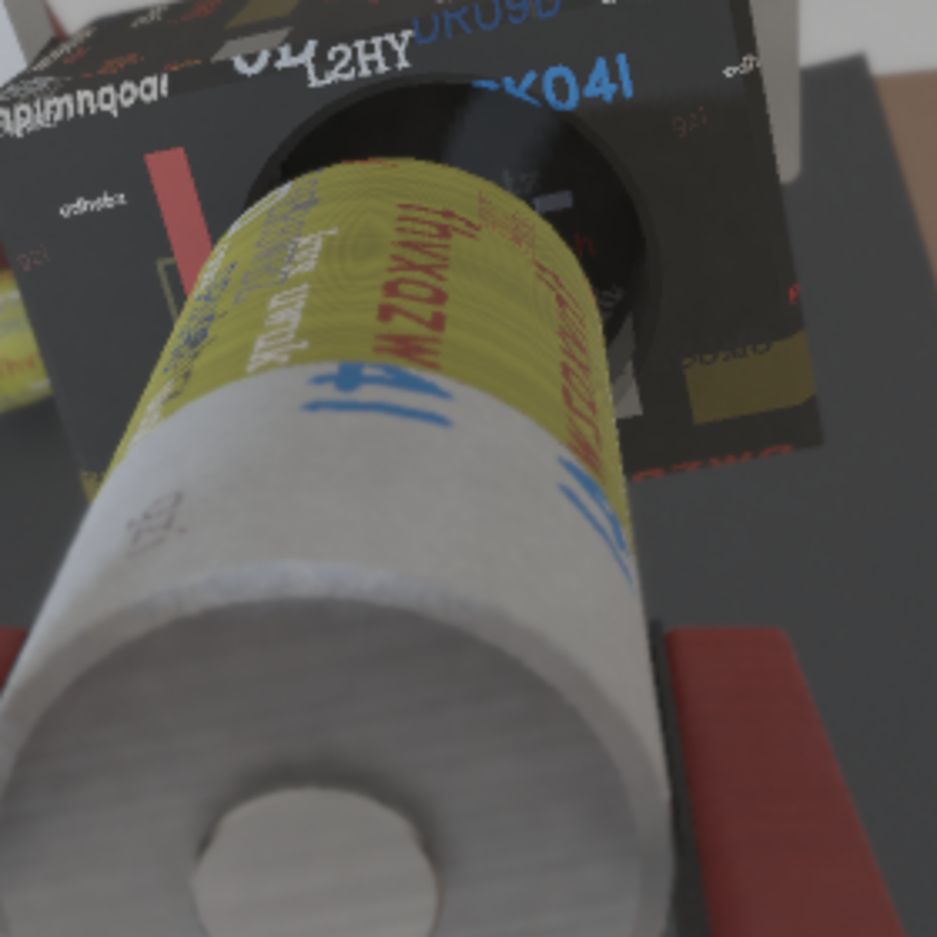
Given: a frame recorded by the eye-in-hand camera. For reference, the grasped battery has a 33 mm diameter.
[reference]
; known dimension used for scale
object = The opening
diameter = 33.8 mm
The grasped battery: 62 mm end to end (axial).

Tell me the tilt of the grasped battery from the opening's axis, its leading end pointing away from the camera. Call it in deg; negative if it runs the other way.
-1
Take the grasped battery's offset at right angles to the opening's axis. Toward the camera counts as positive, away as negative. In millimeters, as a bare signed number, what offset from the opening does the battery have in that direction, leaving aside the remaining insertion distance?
-3.6
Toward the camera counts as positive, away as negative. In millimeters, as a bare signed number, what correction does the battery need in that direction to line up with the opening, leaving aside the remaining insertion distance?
3.6
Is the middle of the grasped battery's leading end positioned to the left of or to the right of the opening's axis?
Left
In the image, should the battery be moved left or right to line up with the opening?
Right
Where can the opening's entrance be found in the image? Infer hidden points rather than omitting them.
(446, 285)
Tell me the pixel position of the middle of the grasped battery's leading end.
(394, 358)
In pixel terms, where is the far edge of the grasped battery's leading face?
(357, 538)
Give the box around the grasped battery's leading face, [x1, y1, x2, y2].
[186, 157, 603, 541]
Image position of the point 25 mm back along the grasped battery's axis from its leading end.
(372, 508)
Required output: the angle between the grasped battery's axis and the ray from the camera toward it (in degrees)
23
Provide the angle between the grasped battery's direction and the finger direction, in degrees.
0
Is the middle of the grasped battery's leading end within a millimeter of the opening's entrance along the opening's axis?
No
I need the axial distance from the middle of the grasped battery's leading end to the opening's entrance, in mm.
9.1
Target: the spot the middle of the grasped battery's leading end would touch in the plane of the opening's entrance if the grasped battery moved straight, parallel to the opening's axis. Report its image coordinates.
(404, 318)
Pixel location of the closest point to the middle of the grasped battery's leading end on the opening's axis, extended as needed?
(439, 323)
